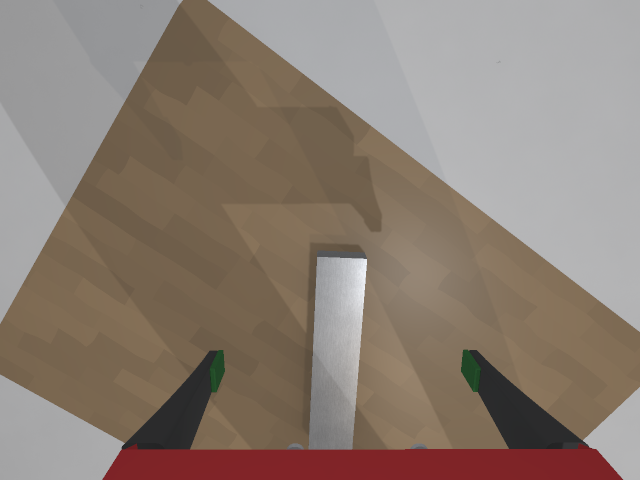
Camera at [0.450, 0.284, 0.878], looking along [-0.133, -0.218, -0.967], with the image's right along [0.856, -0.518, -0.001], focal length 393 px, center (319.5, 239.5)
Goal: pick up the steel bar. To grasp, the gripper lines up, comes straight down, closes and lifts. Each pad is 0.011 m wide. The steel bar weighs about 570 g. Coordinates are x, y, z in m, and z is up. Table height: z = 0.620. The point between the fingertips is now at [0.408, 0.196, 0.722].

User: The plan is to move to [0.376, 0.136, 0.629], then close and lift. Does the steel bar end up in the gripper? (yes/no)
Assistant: yes

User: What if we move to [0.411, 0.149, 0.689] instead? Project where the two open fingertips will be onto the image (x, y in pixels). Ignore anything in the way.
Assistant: [290, 389] and [481, 388]

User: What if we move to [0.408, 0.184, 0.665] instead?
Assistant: [258, 322] and [436, 321]

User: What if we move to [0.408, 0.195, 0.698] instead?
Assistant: [236, 334] and [445, 334]

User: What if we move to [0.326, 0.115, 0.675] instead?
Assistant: [207, 475] and [374, 475]
